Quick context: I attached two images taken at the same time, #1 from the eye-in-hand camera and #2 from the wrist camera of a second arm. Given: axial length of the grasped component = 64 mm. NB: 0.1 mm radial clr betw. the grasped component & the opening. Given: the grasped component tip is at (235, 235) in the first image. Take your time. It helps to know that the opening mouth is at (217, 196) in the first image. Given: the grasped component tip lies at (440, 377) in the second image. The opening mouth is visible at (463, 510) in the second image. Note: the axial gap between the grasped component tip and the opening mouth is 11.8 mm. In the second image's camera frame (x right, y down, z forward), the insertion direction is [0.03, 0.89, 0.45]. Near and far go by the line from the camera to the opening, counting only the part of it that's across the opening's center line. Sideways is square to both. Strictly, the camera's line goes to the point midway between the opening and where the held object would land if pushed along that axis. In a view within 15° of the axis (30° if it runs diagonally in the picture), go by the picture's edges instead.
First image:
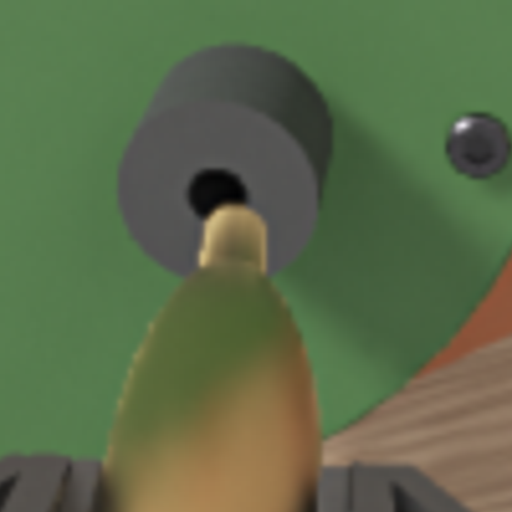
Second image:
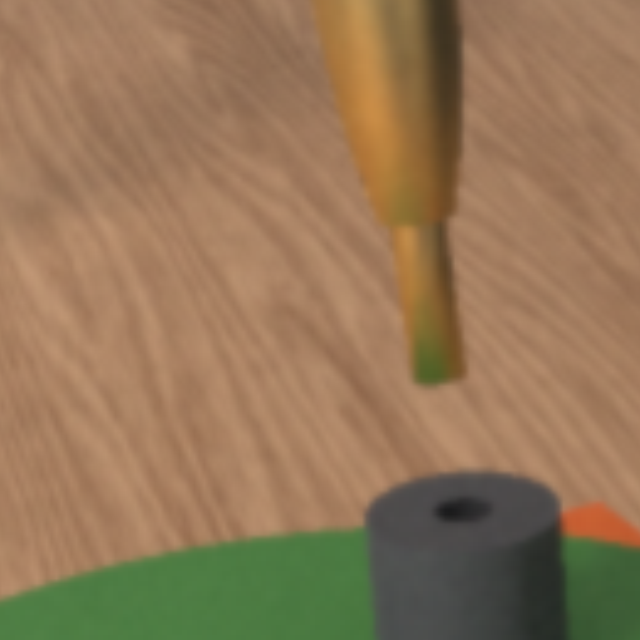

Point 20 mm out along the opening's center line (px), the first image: (181, 294)
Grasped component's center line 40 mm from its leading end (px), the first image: (216, 454)
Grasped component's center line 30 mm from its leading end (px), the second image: (392, 46)
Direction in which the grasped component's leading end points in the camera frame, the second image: [0.11, 0.93, 0.35]
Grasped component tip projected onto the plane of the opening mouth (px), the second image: (448, 496)
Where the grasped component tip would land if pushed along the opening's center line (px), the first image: (253, 180)
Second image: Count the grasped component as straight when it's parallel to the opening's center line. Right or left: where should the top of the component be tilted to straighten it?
right
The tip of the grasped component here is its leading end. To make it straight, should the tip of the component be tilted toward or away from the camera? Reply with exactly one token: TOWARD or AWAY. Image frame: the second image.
AWAY
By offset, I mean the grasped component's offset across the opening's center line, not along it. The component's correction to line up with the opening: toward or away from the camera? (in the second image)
Toward
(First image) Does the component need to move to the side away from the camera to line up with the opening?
Yes
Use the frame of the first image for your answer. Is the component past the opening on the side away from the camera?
No
